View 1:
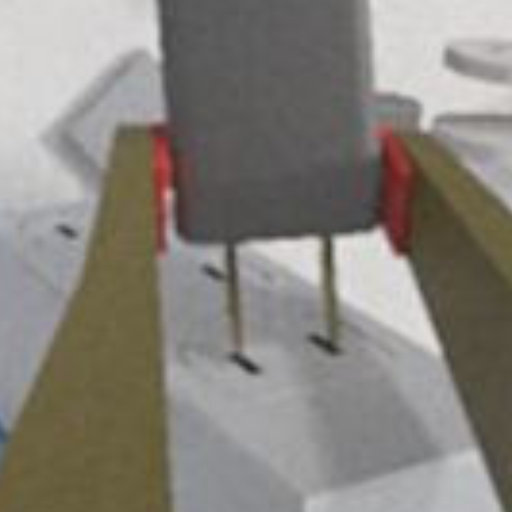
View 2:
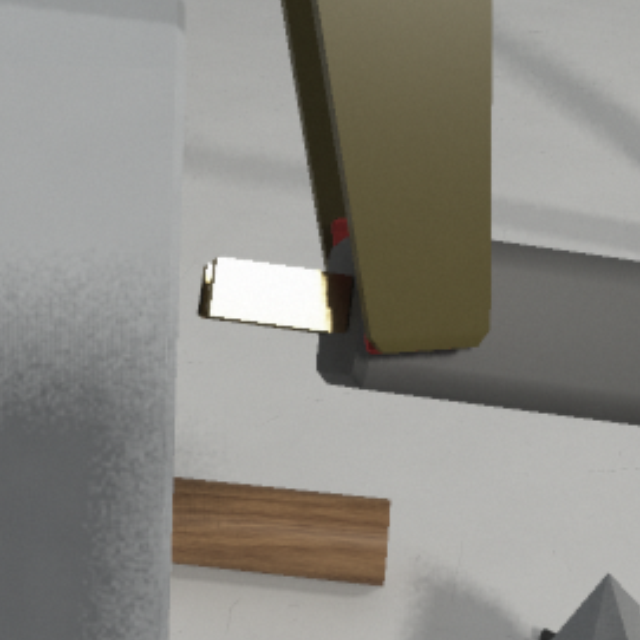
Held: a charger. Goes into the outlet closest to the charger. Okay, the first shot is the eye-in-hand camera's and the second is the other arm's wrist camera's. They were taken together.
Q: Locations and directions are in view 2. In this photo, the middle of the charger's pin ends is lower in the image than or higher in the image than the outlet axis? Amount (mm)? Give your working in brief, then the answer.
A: Tip at (205, 288), outlet at (176, 312)
Gap along the axis ≈ 3.1 mm
Pushed straight in, it lands at (177, 287)
Its miss has a component of 25.2 px toward the top of the picture
Scale that way ≈ 8.98 px/mm
Offset = 25.2 / 8.98 = 2.8 mm
Answer: 2.8 mm higher
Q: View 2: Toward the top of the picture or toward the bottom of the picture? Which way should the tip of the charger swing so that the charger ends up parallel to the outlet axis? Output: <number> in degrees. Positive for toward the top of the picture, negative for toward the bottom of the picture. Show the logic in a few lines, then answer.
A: Tip at (205, 288)
30 mm back along its center line: (464, 323)
If it were straight, that would be at (469, 294)
The difference has a component of 29.8 px toward the bottom of the picture
At about 8.81 px/mm, that's 29.8 / 8.81 = 3.4 mm
Its back end leans asin(3.4 / 30) = 7° that way, so its tip points toward the top of the picture
Answer: -7
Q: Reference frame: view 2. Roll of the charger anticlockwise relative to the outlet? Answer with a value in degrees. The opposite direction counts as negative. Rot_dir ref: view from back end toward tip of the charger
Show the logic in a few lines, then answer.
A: Across its tip, its midline runs from (201, 316) to (208, 260)
Matched to the outlet, that would run from (200, 313) to (209, 262)
So it's rolled about 26° clockwise
Answer: -26
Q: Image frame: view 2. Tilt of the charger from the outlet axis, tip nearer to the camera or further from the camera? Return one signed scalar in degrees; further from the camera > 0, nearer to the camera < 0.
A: -3
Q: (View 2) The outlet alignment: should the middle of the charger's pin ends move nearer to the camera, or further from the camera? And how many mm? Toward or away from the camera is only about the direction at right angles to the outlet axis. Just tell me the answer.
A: 0.4 mm nearer
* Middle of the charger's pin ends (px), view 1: (284, 341)
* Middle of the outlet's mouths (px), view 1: (284, 353)
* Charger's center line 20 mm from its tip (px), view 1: (273, 194)
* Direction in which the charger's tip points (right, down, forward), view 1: [0.08, 0.99, 0.06]
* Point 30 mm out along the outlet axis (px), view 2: (443, 318)
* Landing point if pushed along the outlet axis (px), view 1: (284, 362)
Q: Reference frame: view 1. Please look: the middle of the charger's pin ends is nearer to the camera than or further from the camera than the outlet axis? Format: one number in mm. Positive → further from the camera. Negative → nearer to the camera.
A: -2.8
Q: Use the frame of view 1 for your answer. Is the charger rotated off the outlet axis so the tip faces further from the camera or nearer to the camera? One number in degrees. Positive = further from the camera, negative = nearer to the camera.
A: -6
